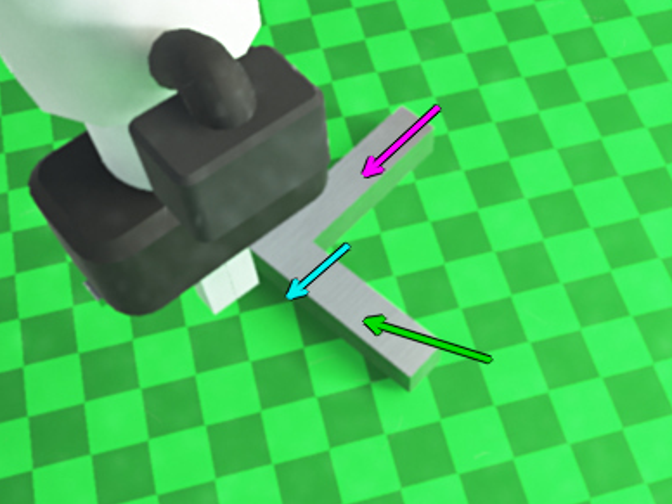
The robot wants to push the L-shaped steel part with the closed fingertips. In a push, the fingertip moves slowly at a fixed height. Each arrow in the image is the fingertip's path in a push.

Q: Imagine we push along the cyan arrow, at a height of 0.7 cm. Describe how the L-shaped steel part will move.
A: It slides along with almost no turn.
